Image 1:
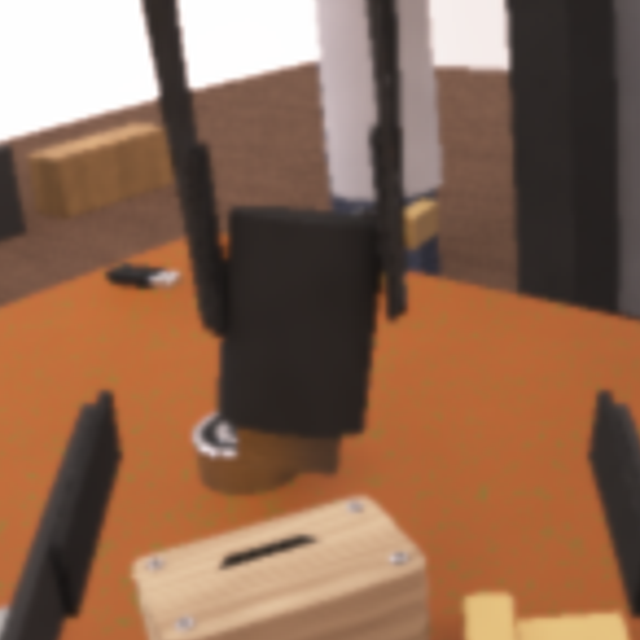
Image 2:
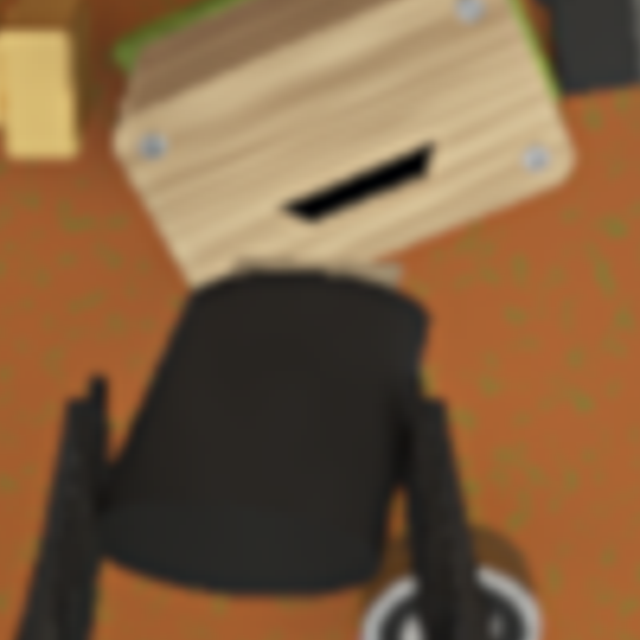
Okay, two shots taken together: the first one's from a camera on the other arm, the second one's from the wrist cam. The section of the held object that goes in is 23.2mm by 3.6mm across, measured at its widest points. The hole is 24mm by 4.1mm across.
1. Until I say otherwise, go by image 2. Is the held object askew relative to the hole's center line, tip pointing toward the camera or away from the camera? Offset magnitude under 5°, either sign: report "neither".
neither
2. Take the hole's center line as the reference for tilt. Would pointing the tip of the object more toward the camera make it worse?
Yes
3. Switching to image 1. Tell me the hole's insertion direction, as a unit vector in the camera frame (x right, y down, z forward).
[0.08, 0.92, 0.39]
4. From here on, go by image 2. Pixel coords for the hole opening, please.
(362, 187)
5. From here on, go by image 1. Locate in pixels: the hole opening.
(267, 550)
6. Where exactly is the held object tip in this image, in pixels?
(286, 467)
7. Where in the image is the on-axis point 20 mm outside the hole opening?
(256, 476)
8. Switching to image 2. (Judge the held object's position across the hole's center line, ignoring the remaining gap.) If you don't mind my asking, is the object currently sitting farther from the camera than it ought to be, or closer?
farther
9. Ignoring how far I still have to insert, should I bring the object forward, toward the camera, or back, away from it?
I should bring it forward.
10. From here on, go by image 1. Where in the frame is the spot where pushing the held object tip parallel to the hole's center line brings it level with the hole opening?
(296, 541)
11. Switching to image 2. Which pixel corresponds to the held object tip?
(320, 269)
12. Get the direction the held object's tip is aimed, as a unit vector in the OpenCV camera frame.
[0.20, -0.55, 0.81]
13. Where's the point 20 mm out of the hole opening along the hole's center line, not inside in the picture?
(367, 248)
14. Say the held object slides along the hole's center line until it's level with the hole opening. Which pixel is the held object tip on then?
(318, 207)
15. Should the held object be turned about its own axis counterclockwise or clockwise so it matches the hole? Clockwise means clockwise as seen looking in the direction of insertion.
counterclockwise
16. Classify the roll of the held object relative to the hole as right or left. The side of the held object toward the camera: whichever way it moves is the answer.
right
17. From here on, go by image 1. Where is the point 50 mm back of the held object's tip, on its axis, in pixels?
(305, 253)
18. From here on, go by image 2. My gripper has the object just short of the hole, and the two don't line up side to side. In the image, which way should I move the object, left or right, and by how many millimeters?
Right, 6.7 mm
